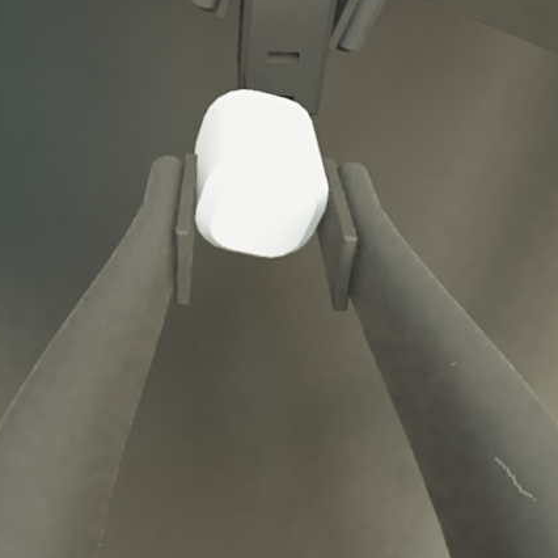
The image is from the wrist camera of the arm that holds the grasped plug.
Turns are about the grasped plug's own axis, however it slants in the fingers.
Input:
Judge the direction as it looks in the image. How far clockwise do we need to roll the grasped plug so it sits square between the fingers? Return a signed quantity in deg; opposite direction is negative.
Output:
-15.1
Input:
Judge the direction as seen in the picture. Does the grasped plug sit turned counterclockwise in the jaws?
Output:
No
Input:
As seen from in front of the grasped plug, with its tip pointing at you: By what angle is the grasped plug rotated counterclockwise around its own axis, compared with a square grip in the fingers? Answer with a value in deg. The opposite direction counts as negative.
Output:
15.1
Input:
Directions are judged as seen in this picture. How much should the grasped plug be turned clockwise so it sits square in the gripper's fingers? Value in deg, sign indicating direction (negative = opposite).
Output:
-15.1
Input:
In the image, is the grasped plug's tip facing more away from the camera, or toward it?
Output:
Away
